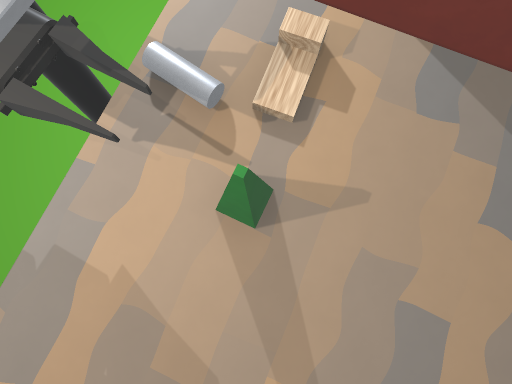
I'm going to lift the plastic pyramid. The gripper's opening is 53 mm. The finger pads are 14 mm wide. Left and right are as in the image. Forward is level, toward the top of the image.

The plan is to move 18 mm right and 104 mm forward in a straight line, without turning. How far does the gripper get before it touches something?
All the way
